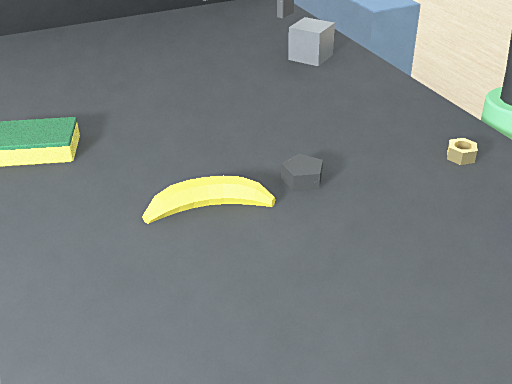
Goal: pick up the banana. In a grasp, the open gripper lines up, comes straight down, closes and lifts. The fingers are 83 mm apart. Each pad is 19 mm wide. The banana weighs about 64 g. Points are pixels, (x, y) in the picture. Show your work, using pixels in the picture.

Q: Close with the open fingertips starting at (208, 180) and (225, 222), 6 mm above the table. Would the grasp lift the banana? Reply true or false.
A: Way in: clear.
The fingers overlap it by 21 mm from their tips.
Width at the pads: 33 mm
Once gripped, the pads press on it head-on.
Weight: about 64 g
Center of mass: (207, 194), 8 mm horizontally from the middle of where it's gripped
The pads can hold that.
Answer: true
